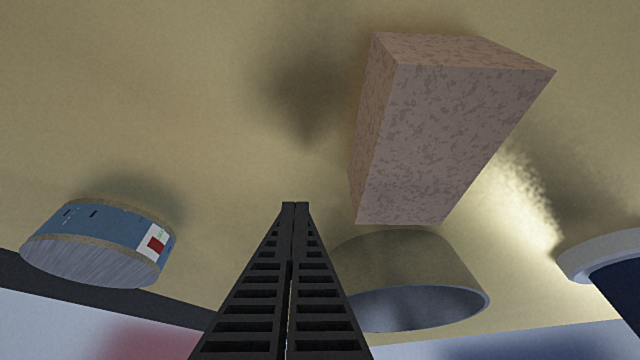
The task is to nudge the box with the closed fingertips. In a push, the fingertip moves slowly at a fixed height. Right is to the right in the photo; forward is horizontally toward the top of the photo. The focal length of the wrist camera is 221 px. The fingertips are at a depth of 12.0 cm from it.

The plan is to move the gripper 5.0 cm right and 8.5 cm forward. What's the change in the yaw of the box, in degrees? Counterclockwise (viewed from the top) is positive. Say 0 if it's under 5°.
-19
